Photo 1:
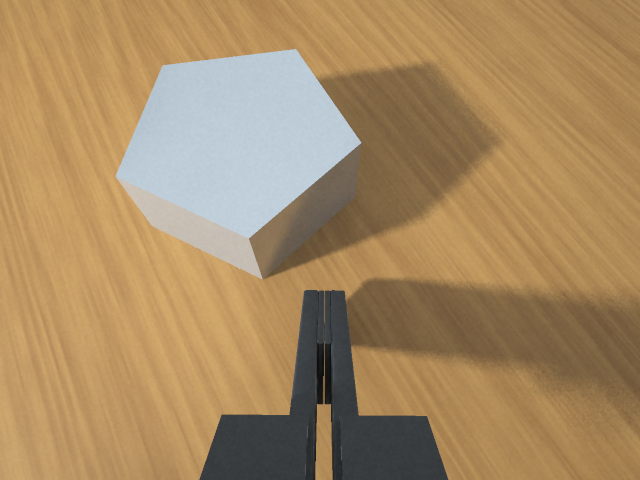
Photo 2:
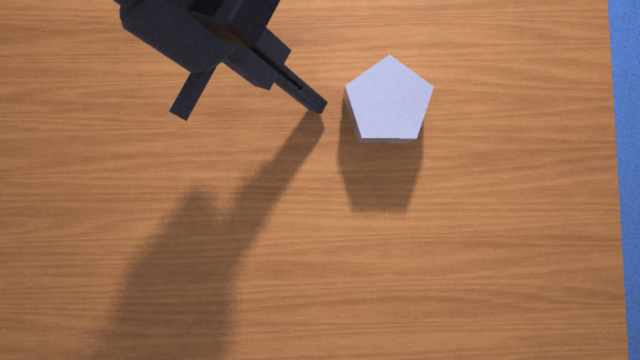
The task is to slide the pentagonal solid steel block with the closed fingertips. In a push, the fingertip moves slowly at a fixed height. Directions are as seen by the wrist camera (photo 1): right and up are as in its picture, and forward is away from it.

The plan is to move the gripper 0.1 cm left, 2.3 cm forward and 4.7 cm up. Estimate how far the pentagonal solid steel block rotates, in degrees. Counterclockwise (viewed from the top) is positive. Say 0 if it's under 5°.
30
